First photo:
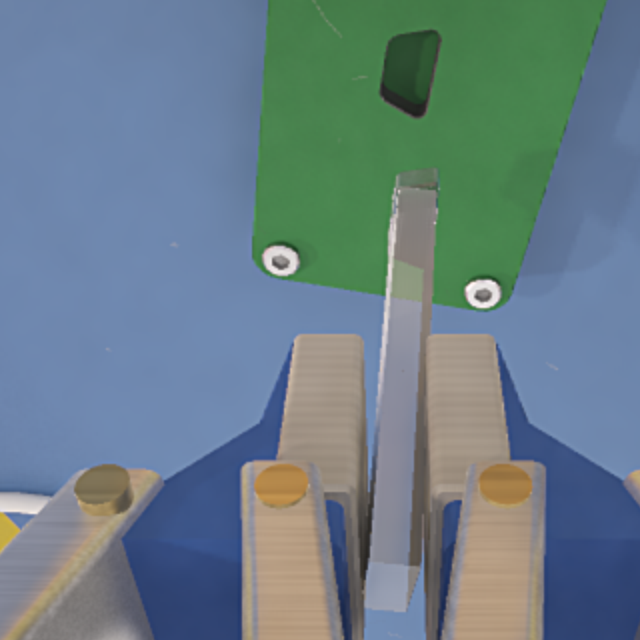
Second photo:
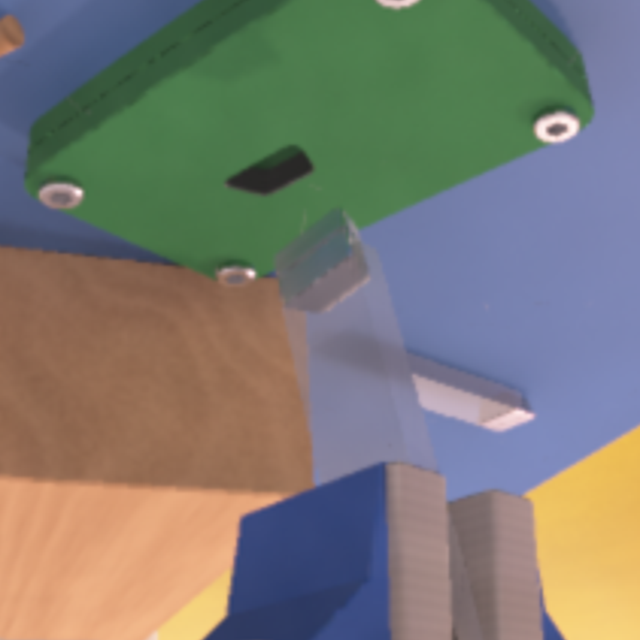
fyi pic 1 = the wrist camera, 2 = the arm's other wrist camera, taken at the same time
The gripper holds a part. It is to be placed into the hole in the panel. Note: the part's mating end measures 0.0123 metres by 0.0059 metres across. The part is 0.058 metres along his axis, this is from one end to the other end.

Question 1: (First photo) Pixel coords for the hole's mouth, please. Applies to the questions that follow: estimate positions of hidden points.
(408, 73)
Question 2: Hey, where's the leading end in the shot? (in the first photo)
(413, 195)
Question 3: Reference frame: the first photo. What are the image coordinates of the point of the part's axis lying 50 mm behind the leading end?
(393, 515)
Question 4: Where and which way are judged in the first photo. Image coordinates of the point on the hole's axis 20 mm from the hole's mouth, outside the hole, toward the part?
(402, 136)
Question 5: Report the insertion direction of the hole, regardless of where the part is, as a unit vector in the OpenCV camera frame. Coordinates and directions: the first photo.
[0.05, -0.66, 0.75]
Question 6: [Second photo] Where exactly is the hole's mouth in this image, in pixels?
(273, 173)
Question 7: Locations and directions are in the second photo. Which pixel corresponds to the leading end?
(319, 238)
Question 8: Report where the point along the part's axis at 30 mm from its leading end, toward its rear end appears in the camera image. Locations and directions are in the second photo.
(368, 438)
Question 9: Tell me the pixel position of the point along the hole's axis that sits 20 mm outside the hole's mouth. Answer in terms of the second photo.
(277, 295)
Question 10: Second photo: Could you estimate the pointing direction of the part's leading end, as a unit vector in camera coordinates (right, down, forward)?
[-0.23, -0.86, 0.45]
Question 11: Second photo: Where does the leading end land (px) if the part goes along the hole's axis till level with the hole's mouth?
(314, 134)
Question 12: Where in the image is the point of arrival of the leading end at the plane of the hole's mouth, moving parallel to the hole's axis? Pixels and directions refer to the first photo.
(417, 139)
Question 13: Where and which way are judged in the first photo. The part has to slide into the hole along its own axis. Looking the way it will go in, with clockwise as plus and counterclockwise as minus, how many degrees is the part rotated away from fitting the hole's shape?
-3°
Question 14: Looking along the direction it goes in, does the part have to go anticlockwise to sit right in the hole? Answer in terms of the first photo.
No
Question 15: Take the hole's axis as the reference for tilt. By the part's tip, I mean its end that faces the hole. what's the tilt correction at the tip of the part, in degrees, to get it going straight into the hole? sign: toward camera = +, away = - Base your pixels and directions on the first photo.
-12°
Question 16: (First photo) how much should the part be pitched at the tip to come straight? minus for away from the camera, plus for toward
-12°
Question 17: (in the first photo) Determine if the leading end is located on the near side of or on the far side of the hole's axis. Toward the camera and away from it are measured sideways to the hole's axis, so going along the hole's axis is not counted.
far side
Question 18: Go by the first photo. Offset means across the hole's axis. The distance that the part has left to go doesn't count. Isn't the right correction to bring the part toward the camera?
Yes
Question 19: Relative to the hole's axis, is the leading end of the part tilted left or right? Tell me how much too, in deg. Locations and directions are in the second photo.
left, 8°
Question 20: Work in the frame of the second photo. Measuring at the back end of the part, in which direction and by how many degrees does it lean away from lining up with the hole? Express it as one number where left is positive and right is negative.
-8°
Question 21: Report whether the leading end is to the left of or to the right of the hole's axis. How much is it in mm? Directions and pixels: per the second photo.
right, 5.9 mm
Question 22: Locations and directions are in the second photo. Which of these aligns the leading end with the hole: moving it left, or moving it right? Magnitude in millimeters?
left, 5.9 mm
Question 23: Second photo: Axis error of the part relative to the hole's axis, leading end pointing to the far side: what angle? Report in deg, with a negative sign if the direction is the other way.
9
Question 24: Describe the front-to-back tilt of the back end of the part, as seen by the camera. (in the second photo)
Leaning toward the camera
